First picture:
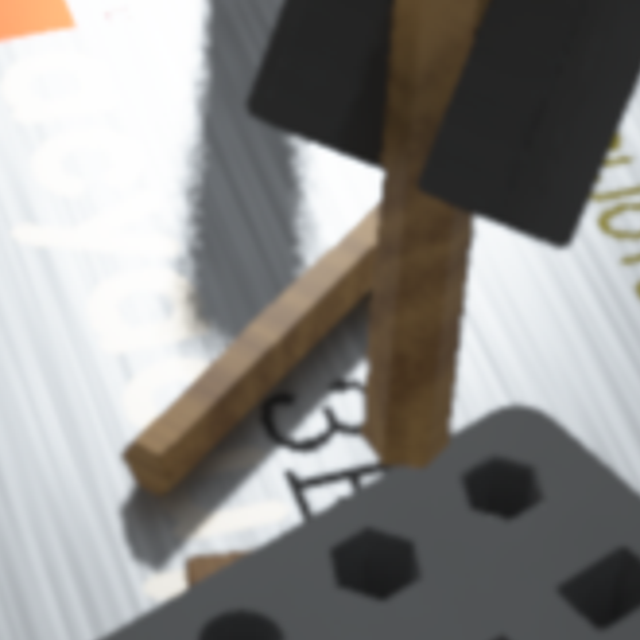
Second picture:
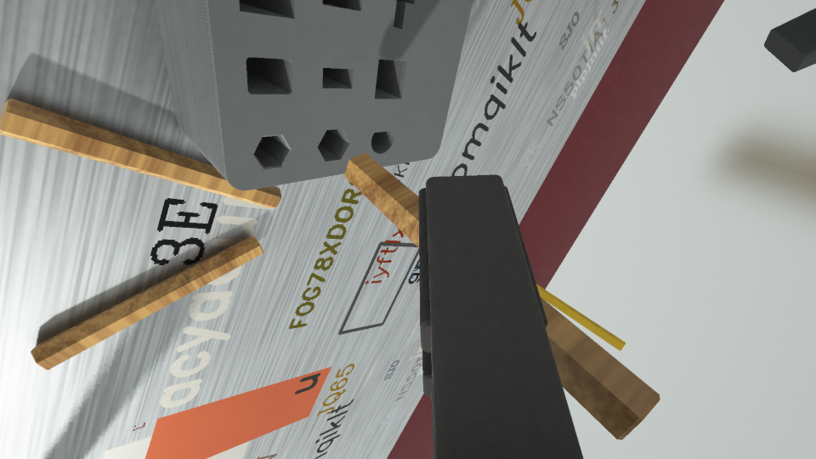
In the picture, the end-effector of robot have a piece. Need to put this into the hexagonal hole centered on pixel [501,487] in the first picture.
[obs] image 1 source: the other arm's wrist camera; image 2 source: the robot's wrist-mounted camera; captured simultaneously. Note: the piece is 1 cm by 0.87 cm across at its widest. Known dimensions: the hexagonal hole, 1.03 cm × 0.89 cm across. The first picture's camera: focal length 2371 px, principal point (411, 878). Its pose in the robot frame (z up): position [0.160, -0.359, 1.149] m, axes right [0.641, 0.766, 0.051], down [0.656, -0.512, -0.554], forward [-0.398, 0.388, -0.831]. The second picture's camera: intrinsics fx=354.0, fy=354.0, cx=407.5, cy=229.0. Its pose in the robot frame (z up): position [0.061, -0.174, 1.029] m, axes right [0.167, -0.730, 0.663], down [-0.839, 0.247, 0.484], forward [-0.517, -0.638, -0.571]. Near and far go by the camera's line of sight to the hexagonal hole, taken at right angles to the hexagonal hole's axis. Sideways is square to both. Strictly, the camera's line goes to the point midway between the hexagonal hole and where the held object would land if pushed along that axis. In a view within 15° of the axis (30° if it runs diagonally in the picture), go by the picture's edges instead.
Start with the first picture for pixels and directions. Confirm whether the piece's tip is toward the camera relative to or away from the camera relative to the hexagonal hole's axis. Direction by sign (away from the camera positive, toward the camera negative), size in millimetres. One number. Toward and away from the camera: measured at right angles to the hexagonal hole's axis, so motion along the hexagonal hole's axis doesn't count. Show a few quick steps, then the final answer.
The first picture: tip at (404, 443), hexagonal hole at (501, 487)
The second picture: tip at (358, 168), hexagonal hole at (273, 152)
Let g be the gap along the axis, d the offset away from the first picture's camera, and s the offset to the right in the first picture
s ≈ -11.7 mm
In the first picture it looks 3.5 mm out along the axis: 0.69 g + 0.73 d + 0.02 s = 3.5
In the second picture it looks -11.6 mm across the axis (down is positive): 1.0 d - 0.01 s = -11.6
Solving: g = 17.8 mm, d = -11.7 mm
Answer: -11.7
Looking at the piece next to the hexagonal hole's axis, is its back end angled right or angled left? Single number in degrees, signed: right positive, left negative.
+1
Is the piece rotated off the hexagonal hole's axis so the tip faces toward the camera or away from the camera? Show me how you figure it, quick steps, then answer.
Tip at (404, 443)
50 mm back along its center line: (444, 37)
If it were straight, that would be at (430, 69)
The difference has a component of 34.7 px away from the camera
At about 6.75 px/mm, that's 34.7 / 6.75 = 5.1 mm
Its back end leans asin(5.1 / 50) = 6° that way, so its tip points toward the camera
Answer: toward
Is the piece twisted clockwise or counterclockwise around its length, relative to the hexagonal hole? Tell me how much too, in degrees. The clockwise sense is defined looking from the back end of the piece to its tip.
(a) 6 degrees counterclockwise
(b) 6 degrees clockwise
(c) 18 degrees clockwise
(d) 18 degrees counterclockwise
d
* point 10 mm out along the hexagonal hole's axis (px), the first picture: (508, 428)
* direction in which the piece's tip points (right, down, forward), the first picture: [-0.08, 0.63, 0.77]
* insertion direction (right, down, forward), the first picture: [-0.05, 0.55, 0.83]
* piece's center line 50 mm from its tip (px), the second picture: (486, 282)
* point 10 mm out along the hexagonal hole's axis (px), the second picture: (289, 165)
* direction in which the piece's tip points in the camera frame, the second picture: [-0.59, -0.55, 0.59]
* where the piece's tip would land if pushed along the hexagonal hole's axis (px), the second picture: (325, 145)
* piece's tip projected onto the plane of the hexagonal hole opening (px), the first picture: (397, 551)
